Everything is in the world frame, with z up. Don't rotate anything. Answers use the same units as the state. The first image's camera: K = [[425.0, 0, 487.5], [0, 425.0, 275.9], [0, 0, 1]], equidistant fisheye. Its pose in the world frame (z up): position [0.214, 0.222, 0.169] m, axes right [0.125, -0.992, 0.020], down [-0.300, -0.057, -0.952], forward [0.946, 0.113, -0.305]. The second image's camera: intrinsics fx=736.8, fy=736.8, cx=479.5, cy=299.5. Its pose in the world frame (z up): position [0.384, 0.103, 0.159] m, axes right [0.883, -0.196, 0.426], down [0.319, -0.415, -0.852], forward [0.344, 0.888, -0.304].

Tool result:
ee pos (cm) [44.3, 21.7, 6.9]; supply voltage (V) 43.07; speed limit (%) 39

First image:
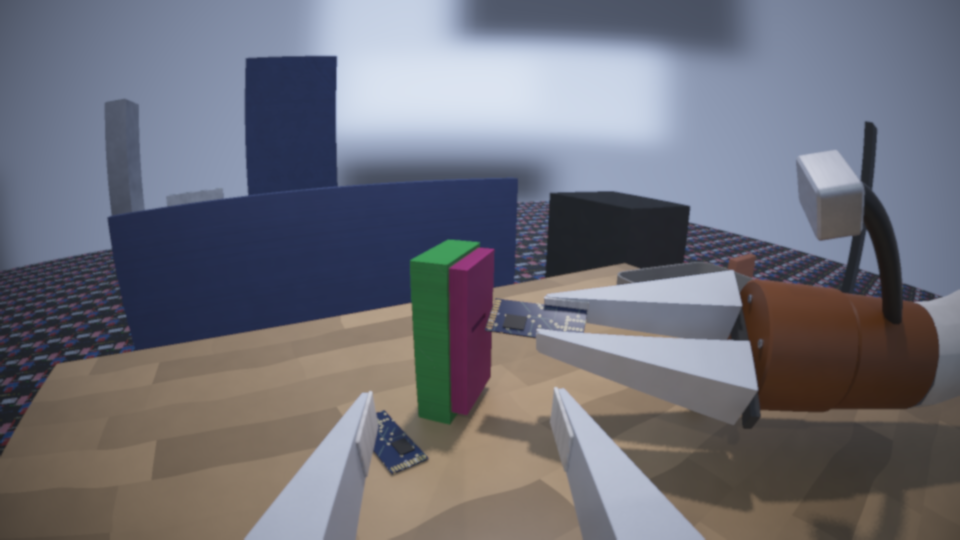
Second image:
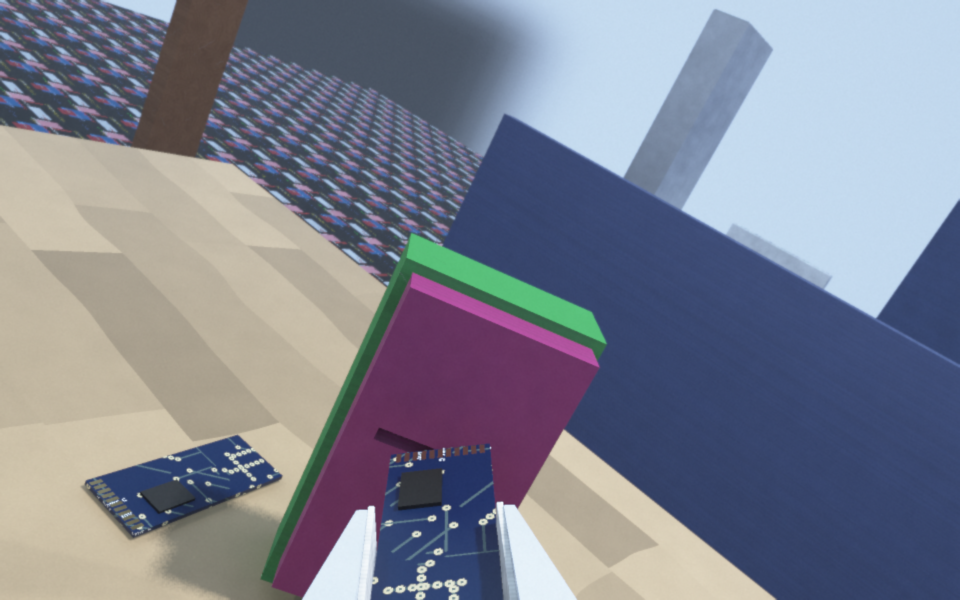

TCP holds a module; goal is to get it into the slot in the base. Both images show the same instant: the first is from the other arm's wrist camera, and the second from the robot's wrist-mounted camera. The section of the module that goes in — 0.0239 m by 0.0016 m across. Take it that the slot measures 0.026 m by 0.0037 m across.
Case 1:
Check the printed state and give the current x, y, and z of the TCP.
[44.3, 21.7, 6.9]
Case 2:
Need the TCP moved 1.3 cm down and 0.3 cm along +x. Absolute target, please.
[44.6, 21.7, 5.6]
